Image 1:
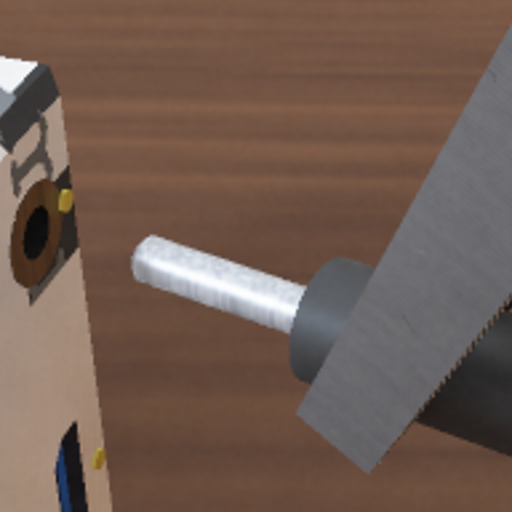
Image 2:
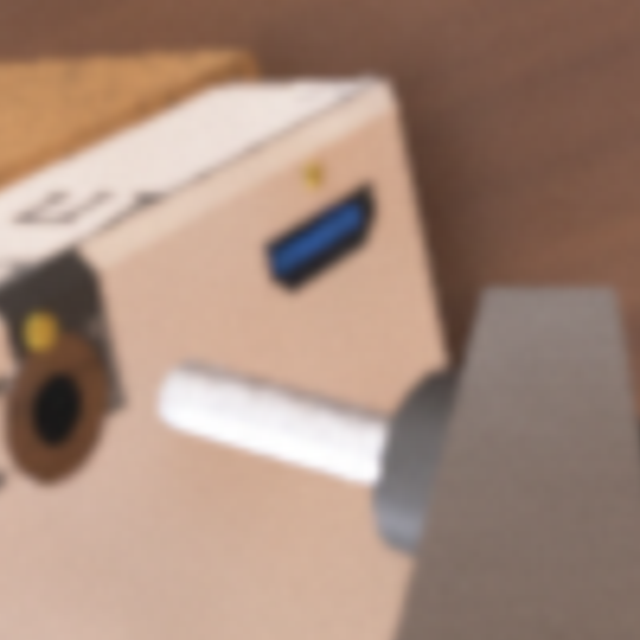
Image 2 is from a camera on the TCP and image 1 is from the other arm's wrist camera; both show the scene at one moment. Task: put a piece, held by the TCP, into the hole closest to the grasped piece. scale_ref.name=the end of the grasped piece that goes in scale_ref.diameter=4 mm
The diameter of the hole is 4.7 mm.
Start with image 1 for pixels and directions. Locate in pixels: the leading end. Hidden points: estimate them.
[141, 256]
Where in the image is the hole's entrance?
[36, 233]
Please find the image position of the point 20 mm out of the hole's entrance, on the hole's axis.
[257, 275]
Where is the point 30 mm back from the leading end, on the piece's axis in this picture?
[455, 364]
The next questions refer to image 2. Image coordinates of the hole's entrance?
[56, 409]
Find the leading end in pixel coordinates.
[176, 389]
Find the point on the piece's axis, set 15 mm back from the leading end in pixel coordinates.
[379, 447]
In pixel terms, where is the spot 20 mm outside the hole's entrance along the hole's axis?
[309, 421]
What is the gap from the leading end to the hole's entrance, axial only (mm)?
9 mm
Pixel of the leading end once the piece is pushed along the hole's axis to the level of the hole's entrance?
[66, 385]
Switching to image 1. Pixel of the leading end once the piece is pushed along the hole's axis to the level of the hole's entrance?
[43, 237]
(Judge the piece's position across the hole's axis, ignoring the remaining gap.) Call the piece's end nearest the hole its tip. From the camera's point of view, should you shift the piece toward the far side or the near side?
The near side
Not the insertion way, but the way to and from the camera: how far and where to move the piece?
2 mm closer to the camera
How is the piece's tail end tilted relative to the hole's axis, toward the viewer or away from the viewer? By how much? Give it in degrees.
Toward, 9°
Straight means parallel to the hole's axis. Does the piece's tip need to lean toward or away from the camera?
It needs to lean toward the camera.
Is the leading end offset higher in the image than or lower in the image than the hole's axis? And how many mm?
0 mm
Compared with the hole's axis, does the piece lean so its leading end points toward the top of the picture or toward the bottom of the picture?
Up
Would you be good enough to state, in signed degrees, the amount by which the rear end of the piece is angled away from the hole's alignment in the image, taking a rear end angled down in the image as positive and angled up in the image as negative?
+7°
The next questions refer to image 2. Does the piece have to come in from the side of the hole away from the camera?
Yes
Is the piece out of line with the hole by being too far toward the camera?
No
